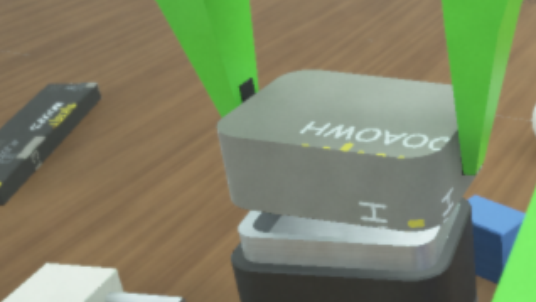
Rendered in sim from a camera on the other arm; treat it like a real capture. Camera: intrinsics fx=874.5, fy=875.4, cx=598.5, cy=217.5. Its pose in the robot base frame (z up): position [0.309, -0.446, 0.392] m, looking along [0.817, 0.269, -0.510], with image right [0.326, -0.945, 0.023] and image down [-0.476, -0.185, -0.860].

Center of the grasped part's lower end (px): (362, 179)
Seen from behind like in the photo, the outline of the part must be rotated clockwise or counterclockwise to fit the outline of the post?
counterclockwise
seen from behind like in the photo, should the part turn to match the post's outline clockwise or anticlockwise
anticlockwise
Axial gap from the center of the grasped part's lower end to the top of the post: 7.9 mm
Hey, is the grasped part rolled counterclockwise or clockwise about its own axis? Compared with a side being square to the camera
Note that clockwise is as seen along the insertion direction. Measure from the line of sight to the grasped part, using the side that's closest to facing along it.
Clockwise
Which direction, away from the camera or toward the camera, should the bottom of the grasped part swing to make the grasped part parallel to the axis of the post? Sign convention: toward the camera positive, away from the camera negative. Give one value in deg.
+0.3
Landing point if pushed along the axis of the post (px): (365, 203)
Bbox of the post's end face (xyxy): [230, 165, 462, 247]
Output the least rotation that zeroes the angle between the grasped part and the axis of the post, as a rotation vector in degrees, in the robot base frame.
[-1, 0, 0]
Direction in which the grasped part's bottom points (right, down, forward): [-0.04, 0.86, 0.51]
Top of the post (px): (353, 203)
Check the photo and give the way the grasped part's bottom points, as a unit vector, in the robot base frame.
[-0.01, 0.02, -1.00]
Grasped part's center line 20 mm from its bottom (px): (355, 114)
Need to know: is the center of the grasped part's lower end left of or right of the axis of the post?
Right
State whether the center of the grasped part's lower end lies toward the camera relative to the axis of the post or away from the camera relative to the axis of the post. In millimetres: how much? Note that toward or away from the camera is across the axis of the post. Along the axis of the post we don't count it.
Toward, 1.2 mm
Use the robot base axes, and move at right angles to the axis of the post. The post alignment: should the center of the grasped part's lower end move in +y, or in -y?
+y
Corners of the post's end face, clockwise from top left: (287, 165), (462, 174), (430, 247), (230, 235)
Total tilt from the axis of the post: 1.0°
